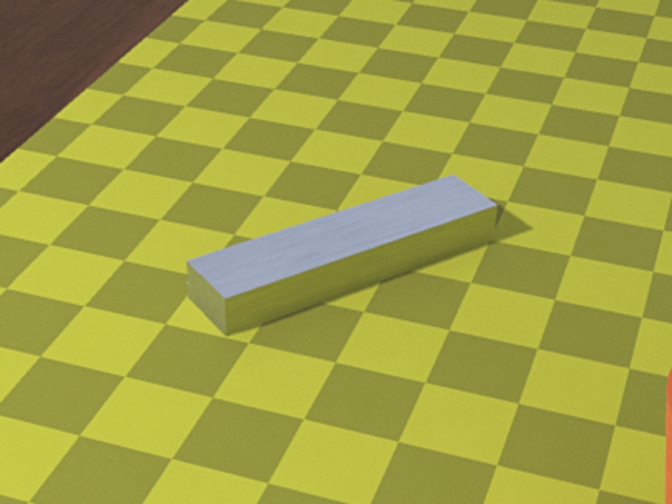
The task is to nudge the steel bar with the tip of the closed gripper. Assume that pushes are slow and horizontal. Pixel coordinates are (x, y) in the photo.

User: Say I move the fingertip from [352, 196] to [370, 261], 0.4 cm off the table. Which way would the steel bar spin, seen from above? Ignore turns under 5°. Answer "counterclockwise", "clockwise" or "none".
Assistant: clockwise
